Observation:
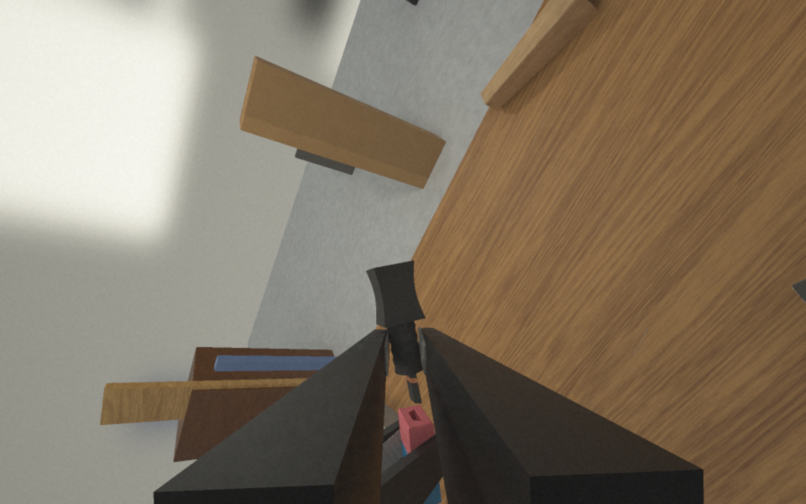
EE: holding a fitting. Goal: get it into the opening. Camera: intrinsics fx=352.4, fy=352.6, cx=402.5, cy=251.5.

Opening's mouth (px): (414, 415)
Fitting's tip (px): (415, 400)
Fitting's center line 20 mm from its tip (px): (403, 339)
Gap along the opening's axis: 8.5 mm
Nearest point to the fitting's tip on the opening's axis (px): (412, 391)
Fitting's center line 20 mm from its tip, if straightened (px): (409, 339)
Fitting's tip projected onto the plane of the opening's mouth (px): (417, 426)
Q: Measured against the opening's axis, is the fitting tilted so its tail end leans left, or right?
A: Left
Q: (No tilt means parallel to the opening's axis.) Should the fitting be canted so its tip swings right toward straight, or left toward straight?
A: Left
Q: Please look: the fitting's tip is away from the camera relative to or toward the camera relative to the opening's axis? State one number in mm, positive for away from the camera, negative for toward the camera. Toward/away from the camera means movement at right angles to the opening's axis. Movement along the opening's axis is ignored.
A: -8.4
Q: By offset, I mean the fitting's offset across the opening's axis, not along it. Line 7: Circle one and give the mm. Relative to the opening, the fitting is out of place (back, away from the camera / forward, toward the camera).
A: Forward, toward the camera, 8.4 mm
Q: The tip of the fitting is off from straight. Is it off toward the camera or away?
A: toward
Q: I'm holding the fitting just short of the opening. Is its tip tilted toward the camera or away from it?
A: Toward the camera.
